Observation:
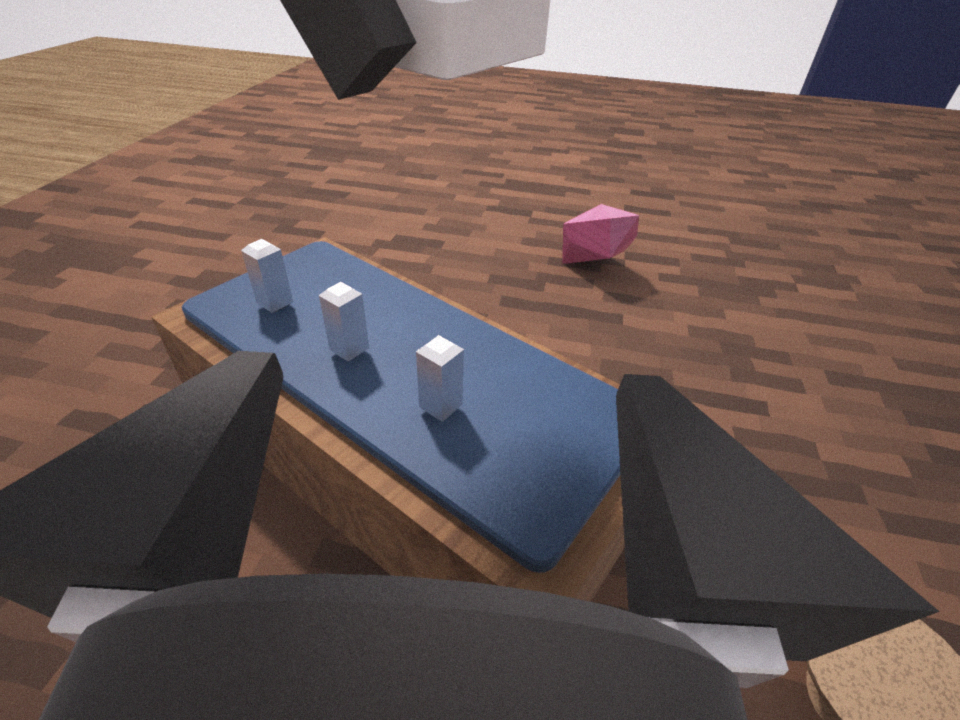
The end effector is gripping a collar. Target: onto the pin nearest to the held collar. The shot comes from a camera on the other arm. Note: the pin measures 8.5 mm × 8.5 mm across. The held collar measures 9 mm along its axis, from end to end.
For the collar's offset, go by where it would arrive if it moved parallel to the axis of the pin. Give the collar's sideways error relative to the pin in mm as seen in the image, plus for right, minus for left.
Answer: +1 mm
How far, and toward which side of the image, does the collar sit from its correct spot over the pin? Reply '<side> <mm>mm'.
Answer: right 1mm
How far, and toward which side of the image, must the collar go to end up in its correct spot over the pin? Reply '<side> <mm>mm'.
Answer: left 1mm
